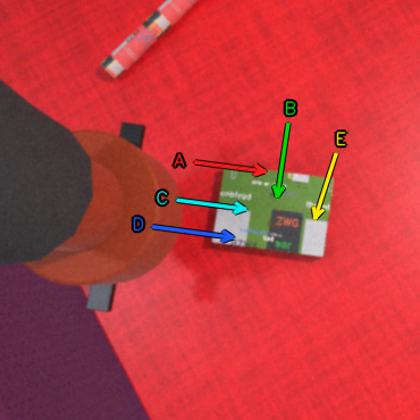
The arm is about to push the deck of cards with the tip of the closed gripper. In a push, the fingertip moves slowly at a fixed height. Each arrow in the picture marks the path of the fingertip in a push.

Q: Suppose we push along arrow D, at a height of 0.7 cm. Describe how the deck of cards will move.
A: It slides, and turns counterclockwise by about 10° (seen from above).
